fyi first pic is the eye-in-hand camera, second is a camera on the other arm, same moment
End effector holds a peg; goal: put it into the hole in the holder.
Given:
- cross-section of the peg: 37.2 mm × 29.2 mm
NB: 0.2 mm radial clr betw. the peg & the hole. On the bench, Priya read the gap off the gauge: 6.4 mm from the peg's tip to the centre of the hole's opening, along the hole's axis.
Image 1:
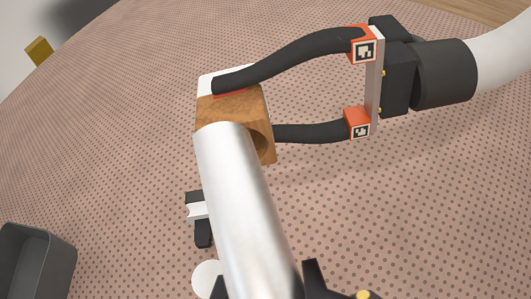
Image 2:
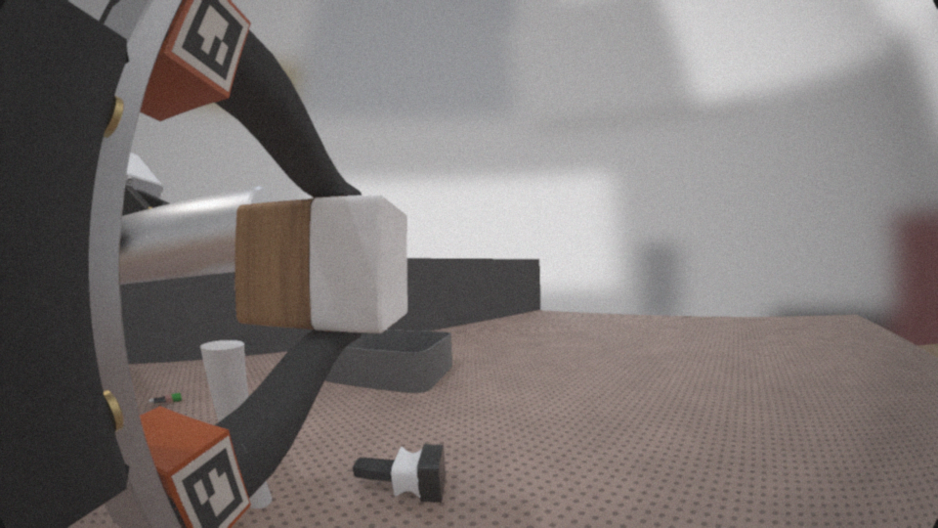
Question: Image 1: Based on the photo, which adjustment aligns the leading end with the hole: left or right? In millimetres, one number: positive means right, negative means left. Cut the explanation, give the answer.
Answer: 12
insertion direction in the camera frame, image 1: [-0.10, -0.77, 0.64]
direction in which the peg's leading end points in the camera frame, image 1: [-0.28, -0.77, 0.57]
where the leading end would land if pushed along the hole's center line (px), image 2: (276, 226)
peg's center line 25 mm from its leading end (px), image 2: (221, 233)
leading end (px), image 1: (218, 142)
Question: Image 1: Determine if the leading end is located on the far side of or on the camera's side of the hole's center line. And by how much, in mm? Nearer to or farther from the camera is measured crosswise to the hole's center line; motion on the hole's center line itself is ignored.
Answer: 14 mm to the camera's side
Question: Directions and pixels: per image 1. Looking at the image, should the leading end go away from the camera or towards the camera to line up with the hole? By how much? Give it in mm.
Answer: 14 mm away
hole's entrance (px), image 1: (238, 149)
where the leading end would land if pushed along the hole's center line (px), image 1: (218, 134)
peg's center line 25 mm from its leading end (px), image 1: (228, 178)
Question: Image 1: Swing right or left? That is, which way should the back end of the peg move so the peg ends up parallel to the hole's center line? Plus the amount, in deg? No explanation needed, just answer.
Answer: 11 deg left
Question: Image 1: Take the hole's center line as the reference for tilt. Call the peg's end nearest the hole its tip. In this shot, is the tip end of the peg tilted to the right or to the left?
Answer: It's tilted to the left.
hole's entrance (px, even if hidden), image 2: (266, 264)
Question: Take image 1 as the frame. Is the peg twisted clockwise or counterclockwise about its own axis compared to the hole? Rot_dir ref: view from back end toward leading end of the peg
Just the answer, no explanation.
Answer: counterclockwise
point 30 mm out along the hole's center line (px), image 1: (241, 190)
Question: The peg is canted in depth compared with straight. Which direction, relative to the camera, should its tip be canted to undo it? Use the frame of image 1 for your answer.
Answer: Away from the camera
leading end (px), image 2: (265, 227)
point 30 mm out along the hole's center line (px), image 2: (217, 264)
